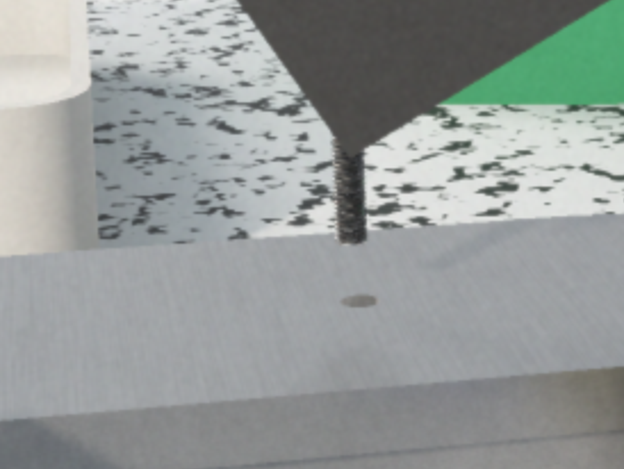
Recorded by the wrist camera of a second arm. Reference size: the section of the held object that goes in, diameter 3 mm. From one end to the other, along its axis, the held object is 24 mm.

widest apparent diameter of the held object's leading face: 34 px
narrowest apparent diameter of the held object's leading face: 10 px
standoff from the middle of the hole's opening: 6 mm
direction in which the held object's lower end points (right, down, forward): [0.02, 0.98, 0.22]
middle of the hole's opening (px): (359, 301)
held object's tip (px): (351, 241)
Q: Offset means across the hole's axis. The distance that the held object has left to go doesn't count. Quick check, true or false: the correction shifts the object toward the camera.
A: False
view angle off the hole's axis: 71°
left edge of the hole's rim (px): (340, 301)
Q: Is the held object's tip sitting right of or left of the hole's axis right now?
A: left
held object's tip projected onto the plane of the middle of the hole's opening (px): (352, 308)
